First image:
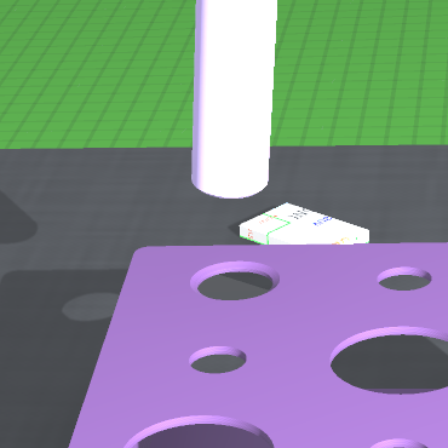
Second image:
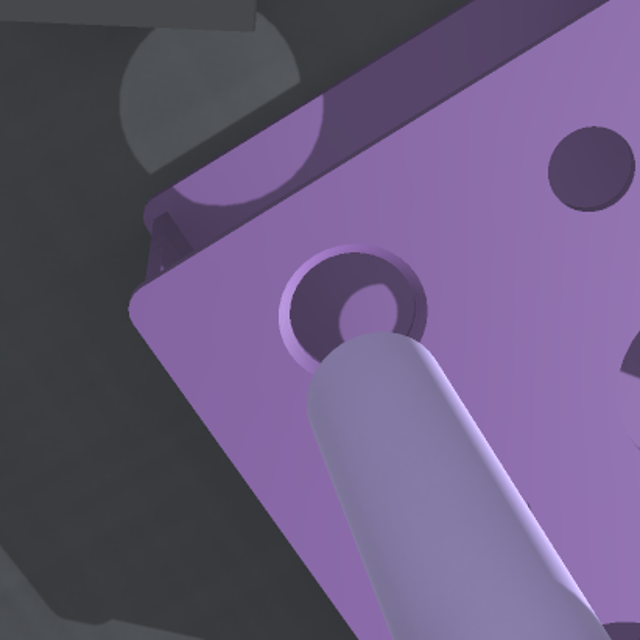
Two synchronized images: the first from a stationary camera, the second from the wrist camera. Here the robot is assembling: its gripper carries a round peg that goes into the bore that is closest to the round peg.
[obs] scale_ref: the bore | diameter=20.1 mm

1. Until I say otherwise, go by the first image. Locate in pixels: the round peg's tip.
(229, 182)

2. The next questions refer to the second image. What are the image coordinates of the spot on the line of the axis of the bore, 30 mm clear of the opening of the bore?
(375, 400)

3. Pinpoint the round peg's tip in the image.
(374, 394)

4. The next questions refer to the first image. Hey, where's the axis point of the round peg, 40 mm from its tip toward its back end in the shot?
(235, 32)

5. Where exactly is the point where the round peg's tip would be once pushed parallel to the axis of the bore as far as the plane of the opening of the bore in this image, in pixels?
(234, 280)

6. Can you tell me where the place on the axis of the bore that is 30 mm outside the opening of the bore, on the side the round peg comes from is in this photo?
(229, 173)

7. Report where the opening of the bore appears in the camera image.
(234, 280)

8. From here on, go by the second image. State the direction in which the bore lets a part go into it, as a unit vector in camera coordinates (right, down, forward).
[-0.11, -0.23, 0.97]

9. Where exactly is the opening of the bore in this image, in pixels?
(353, 314)

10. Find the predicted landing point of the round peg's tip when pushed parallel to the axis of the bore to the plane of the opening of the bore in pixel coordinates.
(354, 316)

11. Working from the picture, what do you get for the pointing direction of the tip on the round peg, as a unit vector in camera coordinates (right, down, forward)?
[-0.22, -0.23, 0.95]

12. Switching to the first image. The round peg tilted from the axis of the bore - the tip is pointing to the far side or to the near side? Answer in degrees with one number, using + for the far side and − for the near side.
4

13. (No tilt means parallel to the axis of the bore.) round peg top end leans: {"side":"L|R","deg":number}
{"side":"R","deg":5}

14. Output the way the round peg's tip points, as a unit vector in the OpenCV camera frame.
[0.00, 0.81, 0.58]

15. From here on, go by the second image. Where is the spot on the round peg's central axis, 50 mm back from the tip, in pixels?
(482, 610)
